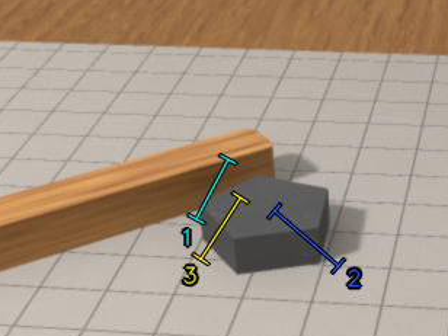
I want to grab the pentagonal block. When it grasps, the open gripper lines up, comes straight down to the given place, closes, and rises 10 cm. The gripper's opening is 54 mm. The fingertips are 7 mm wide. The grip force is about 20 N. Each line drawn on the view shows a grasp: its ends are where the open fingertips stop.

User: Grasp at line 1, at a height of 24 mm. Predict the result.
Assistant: The fingers miss it, and close on air.
